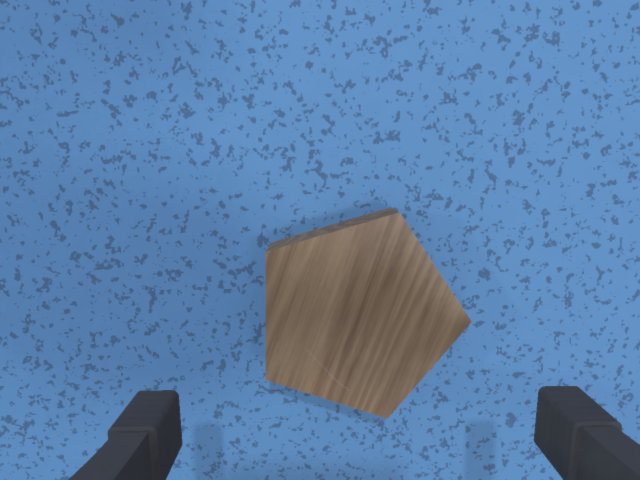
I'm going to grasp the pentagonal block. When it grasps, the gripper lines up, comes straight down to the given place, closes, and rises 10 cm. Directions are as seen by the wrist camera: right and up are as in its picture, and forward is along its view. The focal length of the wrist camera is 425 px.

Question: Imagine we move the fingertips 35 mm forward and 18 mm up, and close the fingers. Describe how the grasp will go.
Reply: It's held firmly, and lifts cleanly.

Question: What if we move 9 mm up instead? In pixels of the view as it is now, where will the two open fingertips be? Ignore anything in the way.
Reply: (181, 381) and (535, 377)
